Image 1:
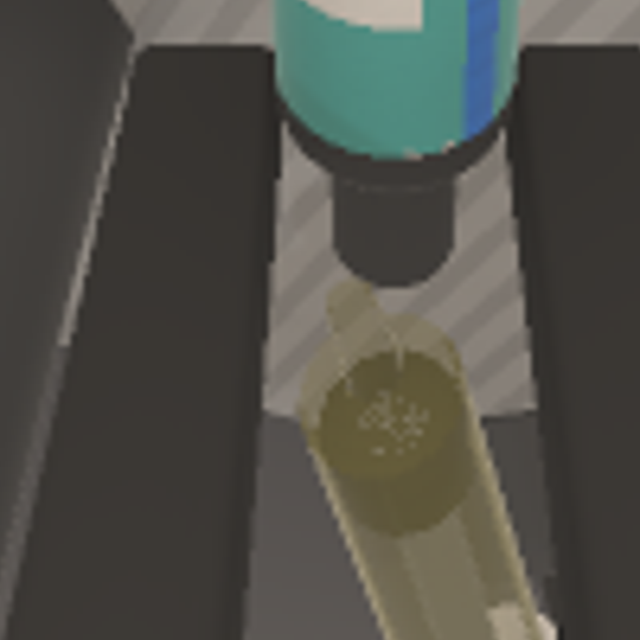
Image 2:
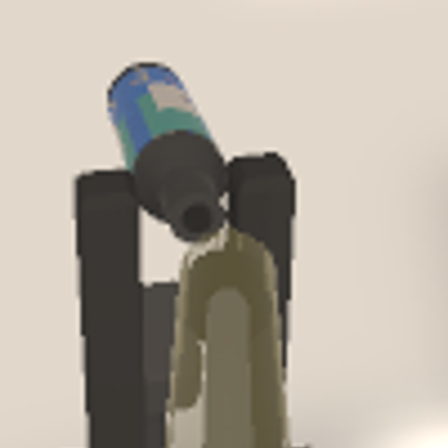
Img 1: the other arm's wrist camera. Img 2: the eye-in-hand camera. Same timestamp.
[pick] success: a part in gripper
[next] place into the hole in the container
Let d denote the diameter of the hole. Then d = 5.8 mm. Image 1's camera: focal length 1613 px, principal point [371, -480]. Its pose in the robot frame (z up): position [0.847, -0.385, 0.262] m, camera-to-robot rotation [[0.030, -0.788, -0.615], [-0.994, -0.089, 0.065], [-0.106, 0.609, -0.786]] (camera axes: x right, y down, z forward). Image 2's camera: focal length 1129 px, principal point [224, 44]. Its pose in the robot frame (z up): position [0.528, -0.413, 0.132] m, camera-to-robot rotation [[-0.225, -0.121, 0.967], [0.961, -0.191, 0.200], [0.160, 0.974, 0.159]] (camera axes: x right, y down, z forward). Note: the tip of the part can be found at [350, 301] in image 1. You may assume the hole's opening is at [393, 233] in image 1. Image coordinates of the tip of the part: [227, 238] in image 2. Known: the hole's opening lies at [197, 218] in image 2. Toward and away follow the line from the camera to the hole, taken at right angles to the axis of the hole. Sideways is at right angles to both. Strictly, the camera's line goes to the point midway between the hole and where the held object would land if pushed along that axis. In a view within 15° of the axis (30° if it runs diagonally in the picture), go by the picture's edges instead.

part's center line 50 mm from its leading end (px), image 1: [455, 605]
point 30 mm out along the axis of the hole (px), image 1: [391, 449]
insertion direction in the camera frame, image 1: [0.00, -0.87, -0.49]
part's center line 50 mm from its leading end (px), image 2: [227, 407]
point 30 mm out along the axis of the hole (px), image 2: [233, 301]
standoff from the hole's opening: 8.6 mm
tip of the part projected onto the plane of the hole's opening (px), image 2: [217, 217]
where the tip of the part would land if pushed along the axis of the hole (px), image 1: [349, 234]

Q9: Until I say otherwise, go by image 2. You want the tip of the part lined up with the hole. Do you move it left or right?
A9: left

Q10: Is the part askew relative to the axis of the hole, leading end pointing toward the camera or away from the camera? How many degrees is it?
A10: away, 5.1°

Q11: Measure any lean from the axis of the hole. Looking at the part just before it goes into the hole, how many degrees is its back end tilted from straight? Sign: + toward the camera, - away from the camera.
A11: +5.1°

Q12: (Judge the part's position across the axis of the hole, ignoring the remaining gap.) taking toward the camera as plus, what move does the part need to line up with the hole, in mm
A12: +1.4 mm

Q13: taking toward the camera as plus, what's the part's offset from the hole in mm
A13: -1.4 mm

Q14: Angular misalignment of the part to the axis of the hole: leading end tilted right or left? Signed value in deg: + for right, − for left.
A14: 10.7

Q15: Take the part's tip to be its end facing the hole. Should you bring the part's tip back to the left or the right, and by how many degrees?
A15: The left, 10.7°

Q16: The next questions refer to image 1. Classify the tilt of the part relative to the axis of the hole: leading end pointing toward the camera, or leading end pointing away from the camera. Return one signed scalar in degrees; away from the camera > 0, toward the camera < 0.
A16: -1.0
